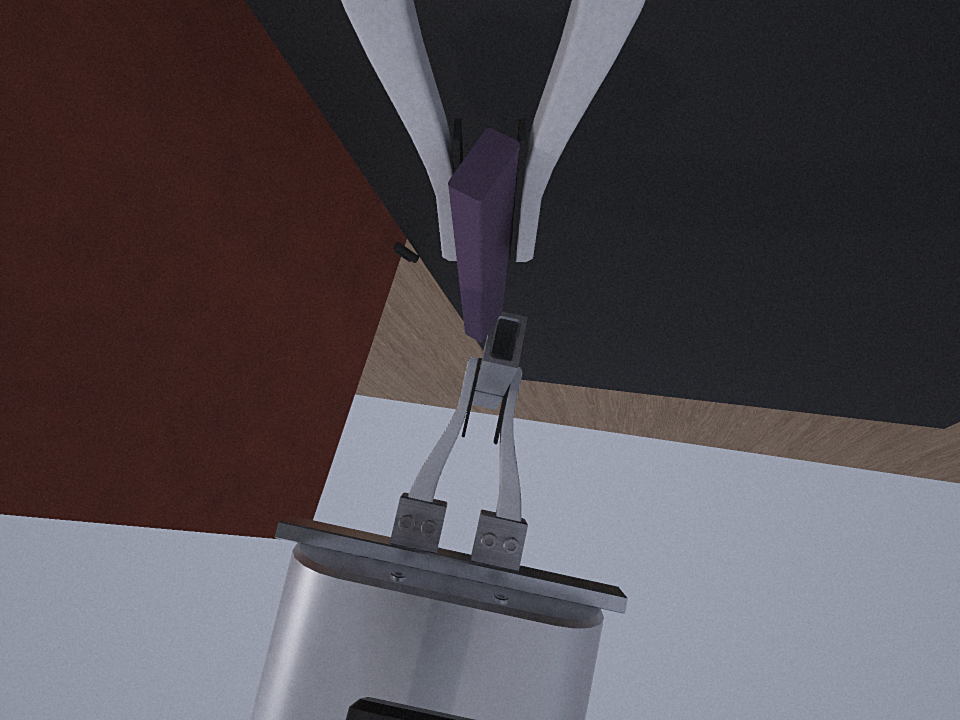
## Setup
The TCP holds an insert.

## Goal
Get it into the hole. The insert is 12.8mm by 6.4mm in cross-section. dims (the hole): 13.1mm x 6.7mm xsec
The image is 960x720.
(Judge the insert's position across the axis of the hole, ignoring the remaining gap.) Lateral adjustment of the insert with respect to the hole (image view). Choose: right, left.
Right
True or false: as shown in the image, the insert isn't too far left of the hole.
False
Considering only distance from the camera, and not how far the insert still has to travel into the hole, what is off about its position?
It is too far from the camera
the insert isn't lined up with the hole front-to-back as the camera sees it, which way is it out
back, away from the camera
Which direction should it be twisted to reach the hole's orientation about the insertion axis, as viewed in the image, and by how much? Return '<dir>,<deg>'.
counterclockwise,19
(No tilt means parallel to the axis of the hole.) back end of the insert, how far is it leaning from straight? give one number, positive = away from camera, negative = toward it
-3°
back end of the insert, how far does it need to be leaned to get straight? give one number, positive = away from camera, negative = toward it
+3°
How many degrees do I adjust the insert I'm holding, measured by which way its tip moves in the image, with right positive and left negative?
-4°
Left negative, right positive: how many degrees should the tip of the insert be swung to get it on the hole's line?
-4°
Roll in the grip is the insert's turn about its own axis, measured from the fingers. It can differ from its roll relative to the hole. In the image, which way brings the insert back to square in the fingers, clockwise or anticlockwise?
anticlockwise
